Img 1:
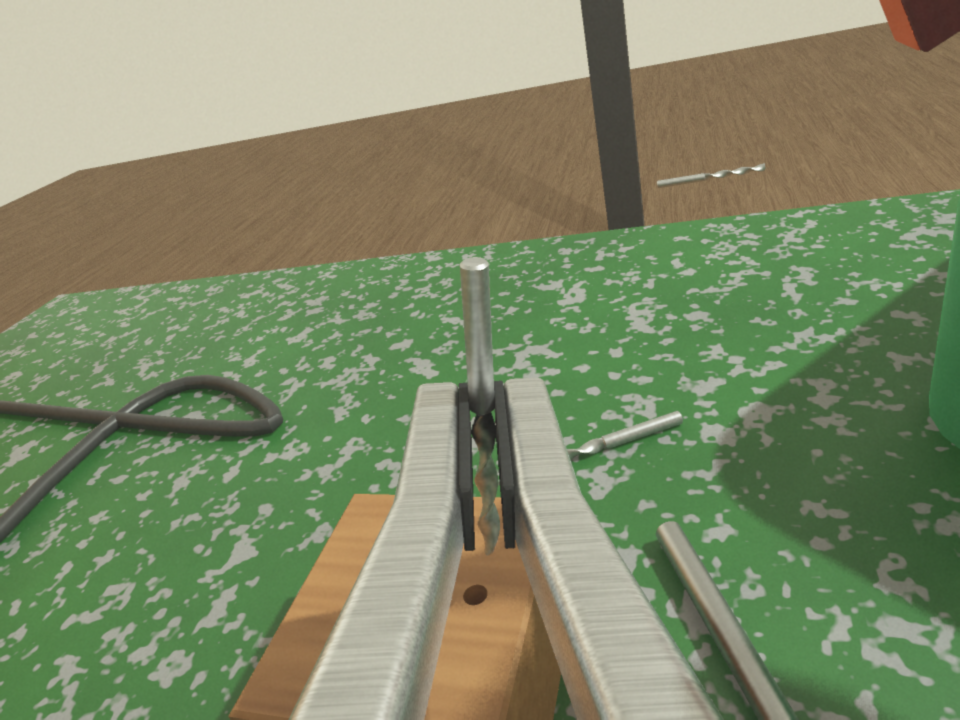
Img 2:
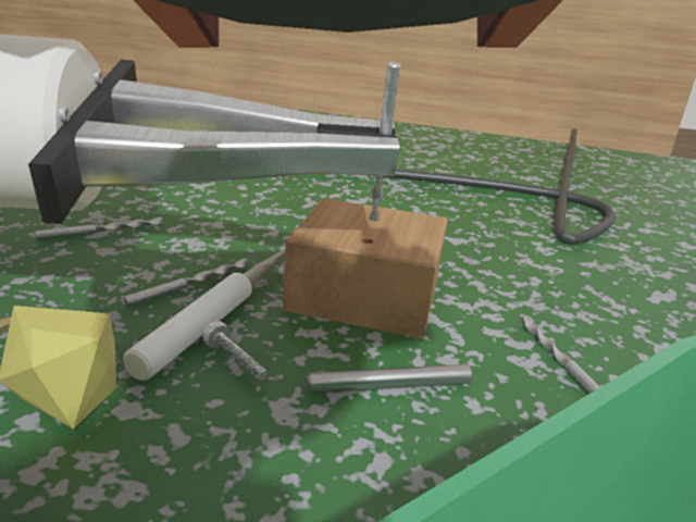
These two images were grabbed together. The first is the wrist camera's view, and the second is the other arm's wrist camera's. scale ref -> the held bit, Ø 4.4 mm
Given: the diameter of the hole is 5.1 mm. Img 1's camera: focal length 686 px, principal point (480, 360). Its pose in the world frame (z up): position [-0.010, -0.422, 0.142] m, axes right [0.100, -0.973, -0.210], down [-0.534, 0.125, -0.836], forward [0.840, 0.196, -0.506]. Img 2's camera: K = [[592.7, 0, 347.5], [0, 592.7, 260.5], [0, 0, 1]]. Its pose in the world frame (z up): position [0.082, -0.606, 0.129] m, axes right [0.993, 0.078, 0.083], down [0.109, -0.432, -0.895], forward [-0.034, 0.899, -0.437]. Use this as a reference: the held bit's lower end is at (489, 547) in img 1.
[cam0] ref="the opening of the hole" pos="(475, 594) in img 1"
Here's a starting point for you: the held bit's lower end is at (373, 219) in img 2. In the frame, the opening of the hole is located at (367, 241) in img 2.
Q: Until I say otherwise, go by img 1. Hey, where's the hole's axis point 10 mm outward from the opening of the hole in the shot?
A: (464, 560)

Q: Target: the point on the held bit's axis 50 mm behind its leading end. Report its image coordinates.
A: (477, 319)

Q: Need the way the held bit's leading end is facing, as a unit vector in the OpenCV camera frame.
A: [0.05, 0.85, 0.52]

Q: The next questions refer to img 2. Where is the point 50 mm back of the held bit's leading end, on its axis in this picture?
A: (390, 92)

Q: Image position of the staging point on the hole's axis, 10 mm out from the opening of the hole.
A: (370, 217)

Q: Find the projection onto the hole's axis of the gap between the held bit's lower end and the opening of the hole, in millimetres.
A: 12 mm

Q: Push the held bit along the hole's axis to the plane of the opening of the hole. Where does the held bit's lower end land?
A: (370, 246)

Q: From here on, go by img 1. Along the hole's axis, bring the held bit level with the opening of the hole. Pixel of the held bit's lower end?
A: (501, 587)

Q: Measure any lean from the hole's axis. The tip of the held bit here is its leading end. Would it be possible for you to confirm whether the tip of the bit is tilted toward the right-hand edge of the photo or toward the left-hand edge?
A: It is tilted toward the left-hand edge.

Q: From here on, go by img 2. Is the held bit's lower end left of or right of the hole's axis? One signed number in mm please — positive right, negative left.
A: 1
